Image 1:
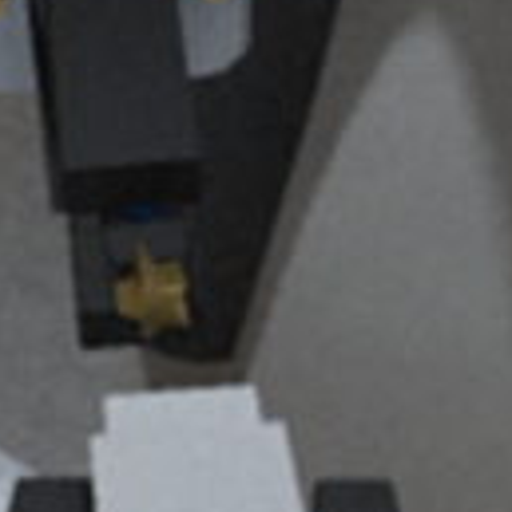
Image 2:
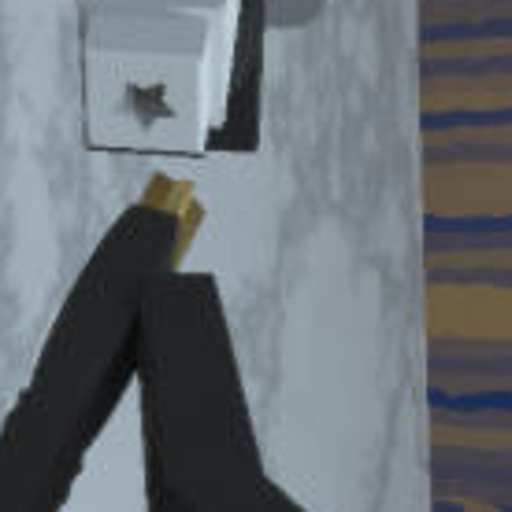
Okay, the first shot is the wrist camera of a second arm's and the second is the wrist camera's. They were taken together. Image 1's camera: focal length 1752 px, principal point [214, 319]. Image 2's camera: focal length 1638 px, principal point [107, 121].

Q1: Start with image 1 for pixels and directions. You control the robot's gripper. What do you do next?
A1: Tilt the gripped fitting's rear end 13° towards the camera, pivoting on its leading end. Turn it 2° counterclockwise, as seen from its rear end. Shift the gripped fitting 4.7 mm away from the camera. Then guide it straight in.
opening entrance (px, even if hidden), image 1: [179, 440]
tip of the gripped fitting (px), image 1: [156, 309]
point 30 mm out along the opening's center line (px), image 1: [148, 236]
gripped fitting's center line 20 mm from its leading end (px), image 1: [139, 222]
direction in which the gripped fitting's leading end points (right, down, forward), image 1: [0.11, 0.44, -0.89]
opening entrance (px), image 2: [143, 104]
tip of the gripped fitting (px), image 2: [175, 194]
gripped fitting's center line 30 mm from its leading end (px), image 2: [56, 421]
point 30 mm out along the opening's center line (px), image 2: [101, 315]
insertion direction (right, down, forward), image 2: [0.14, -0.63, 0.76]
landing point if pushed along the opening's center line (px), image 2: [188, 113]
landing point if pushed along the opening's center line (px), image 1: [170, 401]
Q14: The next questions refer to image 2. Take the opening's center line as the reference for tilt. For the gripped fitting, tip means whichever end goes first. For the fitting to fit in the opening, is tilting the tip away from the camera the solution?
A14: Yes
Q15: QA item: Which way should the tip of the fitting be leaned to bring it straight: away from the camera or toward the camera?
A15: The tip should be leaned 2° away from the camera.
